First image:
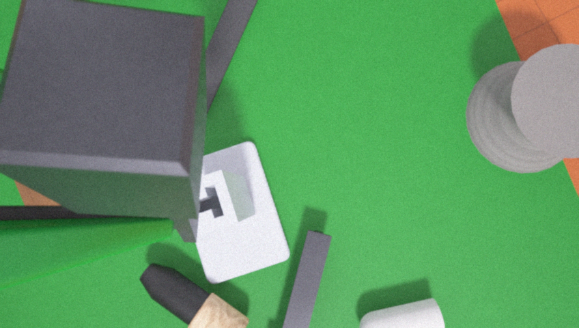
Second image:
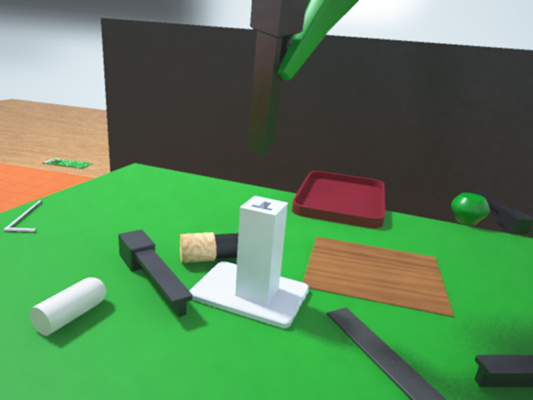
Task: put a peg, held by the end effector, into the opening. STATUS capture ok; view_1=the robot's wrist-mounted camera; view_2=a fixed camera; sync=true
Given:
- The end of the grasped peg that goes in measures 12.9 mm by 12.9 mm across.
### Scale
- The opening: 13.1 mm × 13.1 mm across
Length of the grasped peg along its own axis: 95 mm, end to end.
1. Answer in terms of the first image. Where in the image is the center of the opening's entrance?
(203, 204)

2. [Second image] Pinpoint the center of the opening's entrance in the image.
(264, 204)

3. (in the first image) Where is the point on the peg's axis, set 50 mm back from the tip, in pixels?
(158, 185)

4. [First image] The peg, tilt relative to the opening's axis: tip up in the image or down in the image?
down

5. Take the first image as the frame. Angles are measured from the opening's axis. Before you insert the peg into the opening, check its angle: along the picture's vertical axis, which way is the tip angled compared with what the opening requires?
Down

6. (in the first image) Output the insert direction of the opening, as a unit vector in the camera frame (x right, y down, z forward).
[0.03, 0.07, 1.00]

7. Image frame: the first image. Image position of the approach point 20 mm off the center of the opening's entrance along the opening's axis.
(189, 206)

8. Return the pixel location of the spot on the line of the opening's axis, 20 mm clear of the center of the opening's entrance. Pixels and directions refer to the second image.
(267, 173)

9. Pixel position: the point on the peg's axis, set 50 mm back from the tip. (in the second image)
(272, 63)

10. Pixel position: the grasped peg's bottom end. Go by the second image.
(263, 148)

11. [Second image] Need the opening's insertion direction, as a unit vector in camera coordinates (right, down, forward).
[-0.08, 0.93, 0.35]

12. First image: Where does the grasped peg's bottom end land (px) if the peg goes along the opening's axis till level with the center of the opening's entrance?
(203, 215)

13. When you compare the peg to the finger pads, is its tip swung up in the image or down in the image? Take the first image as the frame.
down

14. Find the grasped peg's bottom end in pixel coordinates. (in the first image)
(177, 221)

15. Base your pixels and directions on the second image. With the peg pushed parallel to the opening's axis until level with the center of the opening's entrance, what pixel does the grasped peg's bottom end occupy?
(259, 203)

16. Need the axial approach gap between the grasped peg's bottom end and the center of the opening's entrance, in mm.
34.1 mm

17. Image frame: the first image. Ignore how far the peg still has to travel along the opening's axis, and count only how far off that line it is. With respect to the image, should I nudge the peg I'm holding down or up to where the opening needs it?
up

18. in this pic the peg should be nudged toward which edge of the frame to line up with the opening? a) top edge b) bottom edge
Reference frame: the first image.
a

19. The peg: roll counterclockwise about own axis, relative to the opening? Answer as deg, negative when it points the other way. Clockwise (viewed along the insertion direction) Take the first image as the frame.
-21

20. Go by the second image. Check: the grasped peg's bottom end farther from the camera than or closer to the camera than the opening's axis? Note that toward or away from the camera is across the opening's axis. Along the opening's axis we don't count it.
farther

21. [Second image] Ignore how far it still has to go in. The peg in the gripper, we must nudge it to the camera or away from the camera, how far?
To the camera, 2.5 mm.

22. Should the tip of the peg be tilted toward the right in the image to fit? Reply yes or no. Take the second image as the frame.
yes

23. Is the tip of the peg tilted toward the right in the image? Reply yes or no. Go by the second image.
no
